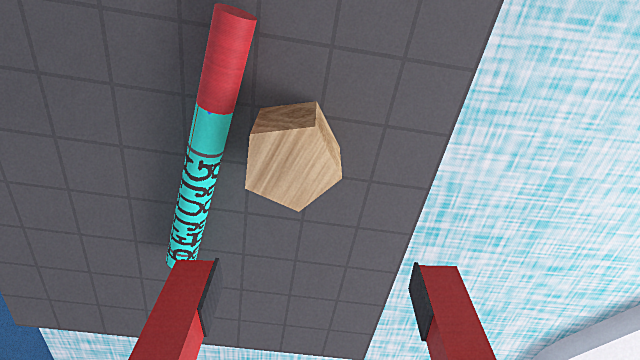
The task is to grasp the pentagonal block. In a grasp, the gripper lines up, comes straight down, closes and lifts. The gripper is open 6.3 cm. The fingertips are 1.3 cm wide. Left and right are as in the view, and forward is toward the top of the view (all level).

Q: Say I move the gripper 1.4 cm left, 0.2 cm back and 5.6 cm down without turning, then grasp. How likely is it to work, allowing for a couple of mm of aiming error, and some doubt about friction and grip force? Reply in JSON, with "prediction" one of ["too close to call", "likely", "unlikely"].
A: {"prediction": "too close to call"}

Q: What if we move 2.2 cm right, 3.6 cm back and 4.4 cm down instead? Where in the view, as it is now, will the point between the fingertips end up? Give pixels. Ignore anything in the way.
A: [362, 258]

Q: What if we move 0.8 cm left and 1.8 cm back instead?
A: [295, 308]

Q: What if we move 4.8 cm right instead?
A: [461, 274]
